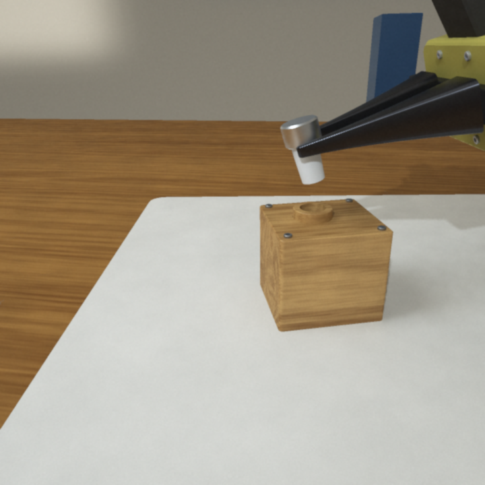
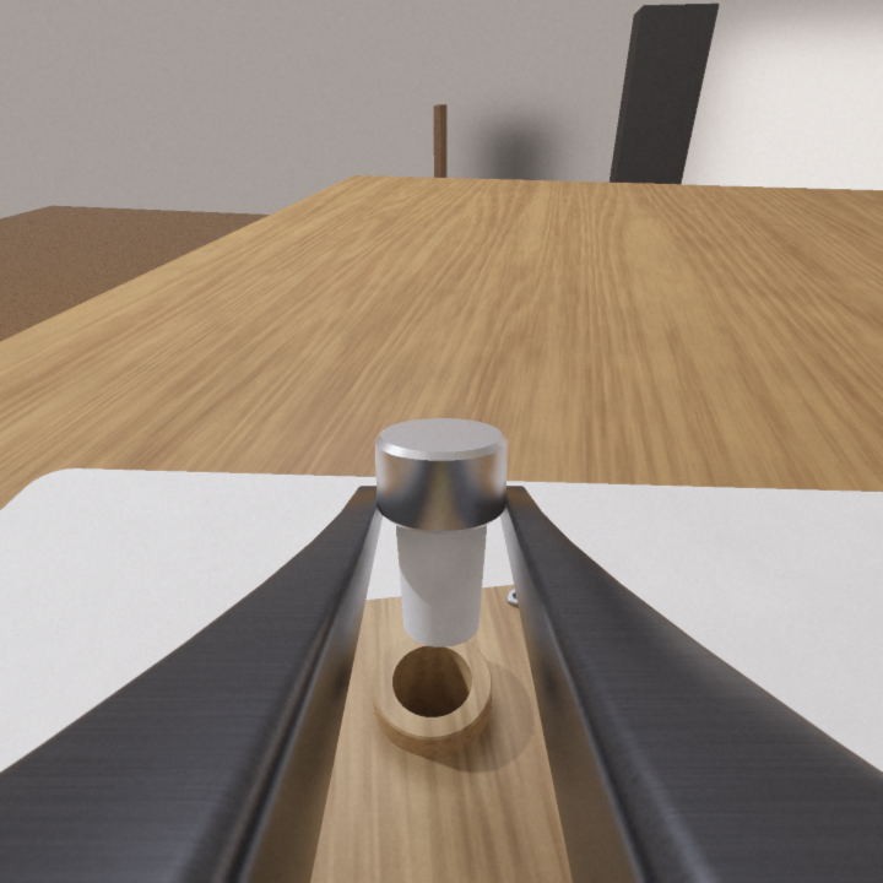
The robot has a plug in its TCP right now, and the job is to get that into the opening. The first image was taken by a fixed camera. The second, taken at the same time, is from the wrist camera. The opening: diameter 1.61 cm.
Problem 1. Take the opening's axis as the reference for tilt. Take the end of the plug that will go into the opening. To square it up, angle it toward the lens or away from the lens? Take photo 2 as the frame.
Away from the lens
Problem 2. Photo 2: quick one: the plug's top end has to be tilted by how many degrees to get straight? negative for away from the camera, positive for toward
+17°
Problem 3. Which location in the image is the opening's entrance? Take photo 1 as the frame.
(312, 207)
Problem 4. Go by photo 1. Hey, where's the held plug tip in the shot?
(313, 179)
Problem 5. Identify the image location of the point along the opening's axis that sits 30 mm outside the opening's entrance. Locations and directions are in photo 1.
(315, 159)
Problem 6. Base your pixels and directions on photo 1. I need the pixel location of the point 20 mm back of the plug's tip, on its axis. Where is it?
(305, 148)
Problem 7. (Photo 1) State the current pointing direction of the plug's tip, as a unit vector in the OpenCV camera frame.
[0.30, 0.87, 0.39]
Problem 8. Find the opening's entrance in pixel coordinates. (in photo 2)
(432, 679)
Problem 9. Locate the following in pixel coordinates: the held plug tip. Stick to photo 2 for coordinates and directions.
(441, 623)
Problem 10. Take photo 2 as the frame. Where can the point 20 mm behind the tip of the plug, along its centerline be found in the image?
(441, 524)
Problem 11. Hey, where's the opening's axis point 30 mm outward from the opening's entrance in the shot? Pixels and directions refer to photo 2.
(429, 574)
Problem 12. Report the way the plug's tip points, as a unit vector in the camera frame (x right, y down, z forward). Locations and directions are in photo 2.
[0.00, 0.96, 0.29]
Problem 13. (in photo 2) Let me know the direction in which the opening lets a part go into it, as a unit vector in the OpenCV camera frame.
[0.00, 0.83, 0.55]
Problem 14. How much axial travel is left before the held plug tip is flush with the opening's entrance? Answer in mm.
17.2 mm
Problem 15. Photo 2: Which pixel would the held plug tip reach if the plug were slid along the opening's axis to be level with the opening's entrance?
(441, 679)
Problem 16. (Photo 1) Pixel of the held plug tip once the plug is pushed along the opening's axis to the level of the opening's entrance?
(312, 206)
